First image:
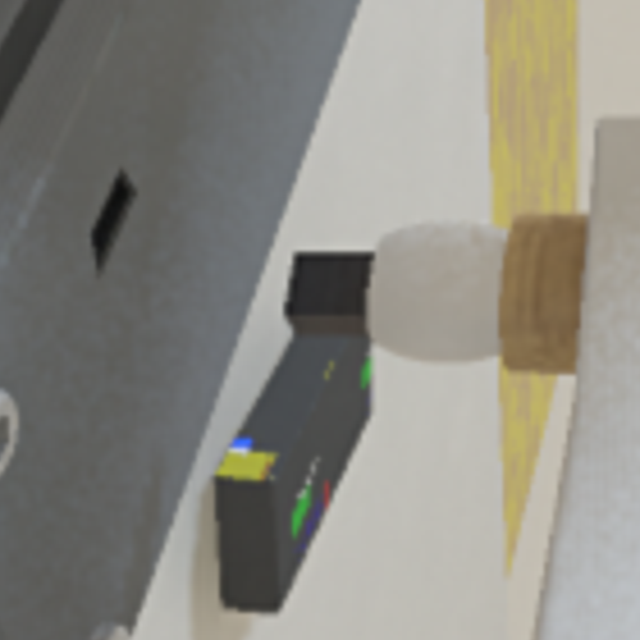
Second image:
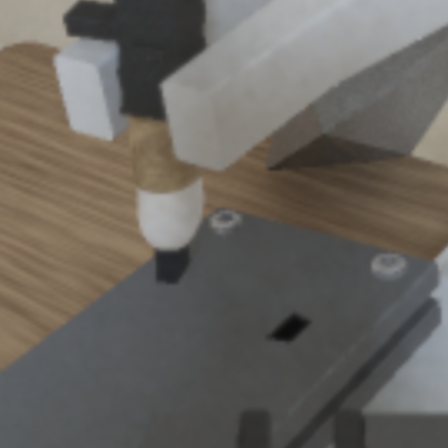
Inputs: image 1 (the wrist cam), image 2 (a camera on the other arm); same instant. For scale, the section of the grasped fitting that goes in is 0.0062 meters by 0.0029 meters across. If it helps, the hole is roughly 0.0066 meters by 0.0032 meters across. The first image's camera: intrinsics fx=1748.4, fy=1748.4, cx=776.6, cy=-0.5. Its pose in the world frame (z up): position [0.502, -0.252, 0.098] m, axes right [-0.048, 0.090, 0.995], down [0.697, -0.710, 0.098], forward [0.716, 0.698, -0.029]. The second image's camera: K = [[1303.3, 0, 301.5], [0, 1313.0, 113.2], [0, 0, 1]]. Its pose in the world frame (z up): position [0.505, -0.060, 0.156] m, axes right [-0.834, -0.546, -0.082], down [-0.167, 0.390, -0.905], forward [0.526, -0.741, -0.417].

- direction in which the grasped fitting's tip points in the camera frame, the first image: [-1.00, 0.00, 0.10]
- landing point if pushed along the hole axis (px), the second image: [181, 322]
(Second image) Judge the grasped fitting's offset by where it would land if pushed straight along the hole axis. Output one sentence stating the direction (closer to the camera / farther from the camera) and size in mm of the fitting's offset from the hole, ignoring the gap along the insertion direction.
The fitting is 5.2 mm farther from the camera.
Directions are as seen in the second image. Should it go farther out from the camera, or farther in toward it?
Farther in toward the camera, 5.2 mm.
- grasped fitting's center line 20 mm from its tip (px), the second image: [167, 151]
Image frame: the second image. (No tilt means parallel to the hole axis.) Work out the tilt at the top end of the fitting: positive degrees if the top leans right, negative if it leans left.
+4°
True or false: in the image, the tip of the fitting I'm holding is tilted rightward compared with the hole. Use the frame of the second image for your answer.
False
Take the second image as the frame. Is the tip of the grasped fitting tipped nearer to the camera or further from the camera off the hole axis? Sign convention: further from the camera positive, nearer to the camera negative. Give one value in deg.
6
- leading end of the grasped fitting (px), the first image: [294, 289]
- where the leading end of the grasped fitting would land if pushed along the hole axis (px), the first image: [184, 277]
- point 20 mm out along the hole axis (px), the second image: [277, 203]
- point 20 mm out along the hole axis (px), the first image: [407, 247]
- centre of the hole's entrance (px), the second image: [290, 328]
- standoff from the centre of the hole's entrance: 8.4 mm
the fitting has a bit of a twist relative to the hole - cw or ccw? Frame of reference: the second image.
ccw
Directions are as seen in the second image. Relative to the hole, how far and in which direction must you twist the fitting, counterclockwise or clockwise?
Twist it 17° clockwise.
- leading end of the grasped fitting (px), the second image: [174, 272]
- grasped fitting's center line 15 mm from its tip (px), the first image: [489, 291]
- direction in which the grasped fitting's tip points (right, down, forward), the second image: [0.00, 0.87, 0.50]
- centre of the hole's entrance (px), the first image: [112, 217]
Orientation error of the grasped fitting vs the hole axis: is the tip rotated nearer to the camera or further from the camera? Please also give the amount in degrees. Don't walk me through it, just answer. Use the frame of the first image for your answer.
further, 5°
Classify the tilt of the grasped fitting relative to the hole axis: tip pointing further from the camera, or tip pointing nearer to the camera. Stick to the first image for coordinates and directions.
further
